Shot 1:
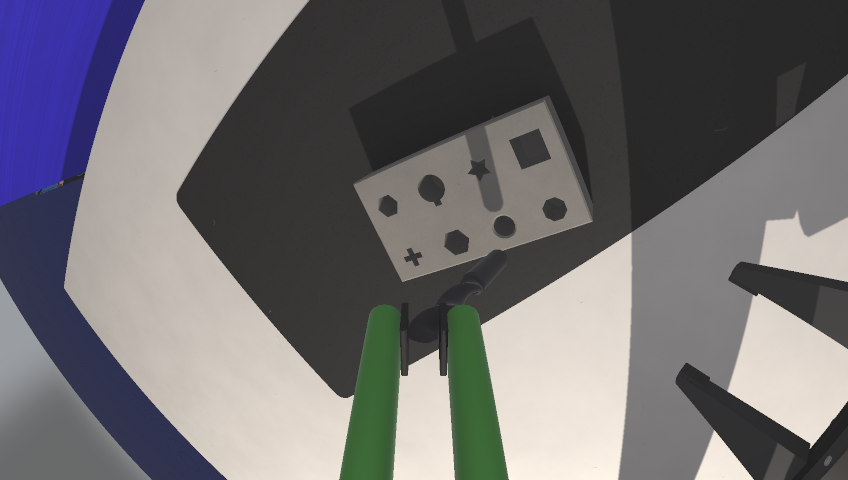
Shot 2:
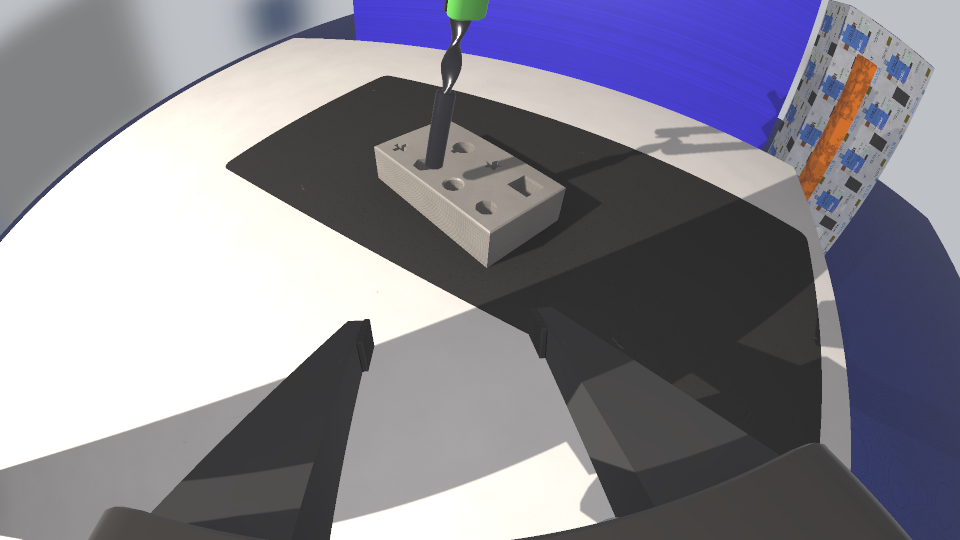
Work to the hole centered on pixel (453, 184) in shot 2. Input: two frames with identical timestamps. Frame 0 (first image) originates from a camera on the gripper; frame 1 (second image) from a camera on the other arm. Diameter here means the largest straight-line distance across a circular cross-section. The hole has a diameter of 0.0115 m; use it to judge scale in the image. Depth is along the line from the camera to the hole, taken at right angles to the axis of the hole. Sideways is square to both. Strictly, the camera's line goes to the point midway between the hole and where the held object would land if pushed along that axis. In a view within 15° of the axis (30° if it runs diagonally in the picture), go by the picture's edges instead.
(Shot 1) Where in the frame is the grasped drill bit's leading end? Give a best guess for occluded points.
[498, 258]

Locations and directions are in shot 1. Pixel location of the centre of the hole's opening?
[503, 226]

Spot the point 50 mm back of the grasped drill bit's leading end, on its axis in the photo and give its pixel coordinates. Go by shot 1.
[468, 288]

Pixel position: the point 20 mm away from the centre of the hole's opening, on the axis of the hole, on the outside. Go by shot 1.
[496, 241]

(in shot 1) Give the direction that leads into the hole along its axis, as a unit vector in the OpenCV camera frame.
[0.34, -0.38, 0.86]

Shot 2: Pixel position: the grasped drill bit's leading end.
[433, 166]

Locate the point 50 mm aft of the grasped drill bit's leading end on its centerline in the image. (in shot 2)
[448, 81]

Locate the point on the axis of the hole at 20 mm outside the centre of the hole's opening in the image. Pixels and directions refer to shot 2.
[453, 155]

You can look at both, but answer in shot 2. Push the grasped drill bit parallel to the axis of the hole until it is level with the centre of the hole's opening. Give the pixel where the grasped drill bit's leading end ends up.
[434, 187]

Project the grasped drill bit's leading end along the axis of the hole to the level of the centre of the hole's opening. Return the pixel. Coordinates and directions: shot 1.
[503, 247]

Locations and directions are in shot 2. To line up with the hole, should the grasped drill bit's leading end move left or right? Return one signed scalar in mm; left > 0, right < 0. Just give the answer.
-11

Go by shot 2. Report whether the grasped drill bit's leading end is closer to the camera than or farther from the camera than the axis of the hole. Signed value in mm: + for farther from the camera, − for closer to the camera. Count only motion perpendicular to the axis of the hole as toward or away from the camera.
-3

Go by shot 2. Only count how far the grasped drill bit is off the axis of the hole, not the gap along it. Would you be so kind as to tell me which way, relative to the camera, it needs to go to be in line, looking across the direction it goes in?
Away from the camera

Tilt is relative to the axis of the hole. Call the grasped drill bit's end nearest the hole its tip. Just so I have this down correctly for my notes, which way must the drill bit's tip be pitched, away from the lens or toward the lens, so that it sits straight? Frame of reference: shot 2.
Away

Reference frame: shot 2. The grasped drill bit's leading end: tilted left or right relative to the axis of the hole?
left
